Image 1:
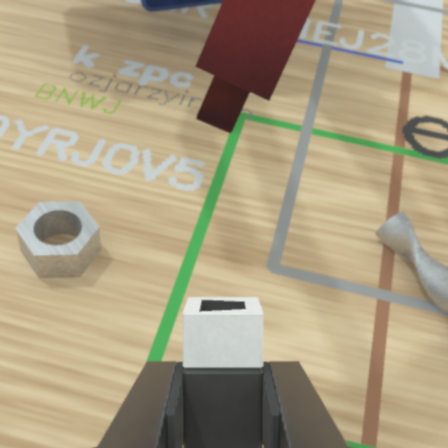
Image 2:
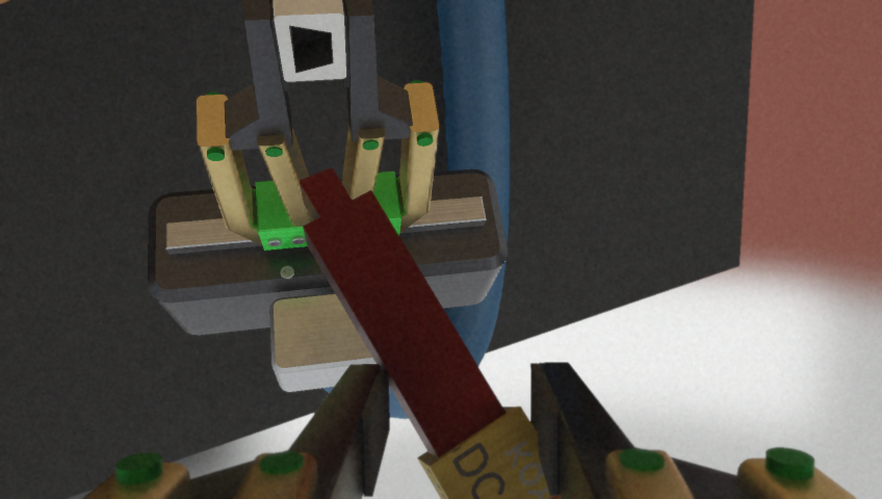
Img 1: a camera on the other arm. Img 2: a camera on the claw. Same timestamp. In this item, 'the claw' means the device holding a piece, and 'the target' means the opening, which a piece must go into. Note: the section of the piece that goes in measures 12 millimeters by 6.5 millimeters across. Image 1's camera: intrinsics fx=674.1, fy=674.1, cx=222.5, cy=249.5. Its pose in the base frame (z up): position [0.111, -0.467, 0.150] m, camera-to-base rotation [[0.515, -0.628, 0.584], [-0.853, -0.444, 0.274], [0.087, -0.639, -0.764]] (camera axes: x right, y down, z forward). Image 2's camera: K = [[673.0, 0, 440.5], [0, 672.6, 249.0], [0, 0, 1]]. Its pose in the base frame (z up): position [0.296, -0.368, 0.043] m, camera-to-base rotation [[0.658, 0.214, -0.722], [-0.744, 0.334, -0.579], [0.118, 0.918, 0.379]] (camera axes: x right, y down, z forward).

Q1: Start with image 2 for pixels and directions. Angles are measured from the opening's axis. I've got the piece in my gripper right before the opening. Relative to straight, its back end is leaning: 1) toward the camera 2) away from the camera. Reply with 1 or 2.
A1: 2
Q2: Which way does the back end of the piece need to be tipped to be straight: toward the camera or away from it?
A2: The back end needs to be tipped toward the camera.
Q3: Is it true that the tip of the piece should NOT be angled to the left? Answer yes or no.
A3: yes
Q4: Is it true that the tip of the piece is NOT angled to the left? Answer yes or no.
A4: no
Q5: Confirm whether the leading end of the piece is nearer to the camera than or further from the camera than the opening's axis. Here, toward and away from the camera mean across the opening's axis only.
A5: nearer
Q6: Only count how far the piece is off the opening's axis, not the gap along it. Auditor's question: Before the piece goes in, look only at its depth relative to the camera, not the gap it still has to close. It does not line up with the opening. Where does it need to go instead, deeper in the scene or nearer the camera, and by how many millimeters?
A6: Deeper in the scene, 1.2 mm
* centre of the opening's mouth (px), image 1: (222, 305)
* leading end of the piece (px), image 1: (214, 123)
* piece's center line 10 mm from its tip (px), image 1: (238, 69)
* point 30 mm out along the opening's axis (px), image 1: (222, 130)
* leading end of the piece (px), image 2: (316, 182)
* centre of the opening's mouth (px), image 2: (312, 49)
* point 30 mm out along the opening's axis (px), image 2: (324, 179)
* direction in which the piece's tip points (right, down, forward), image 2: [-0.52, -0.85, 0.12]
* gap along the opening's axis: 31.3 mm
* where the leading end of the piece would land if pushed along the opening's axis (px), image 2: (304, 45)
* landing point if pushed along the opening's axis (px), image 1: (214, 304)
